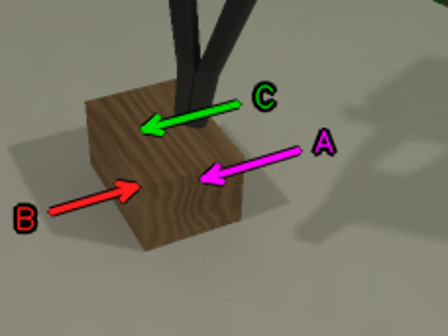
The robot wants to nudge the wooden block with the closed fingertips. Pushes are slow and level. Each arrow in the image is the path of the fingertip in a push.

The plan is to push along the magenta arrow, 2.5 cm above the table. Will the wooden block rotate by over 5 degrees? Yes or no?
Yes
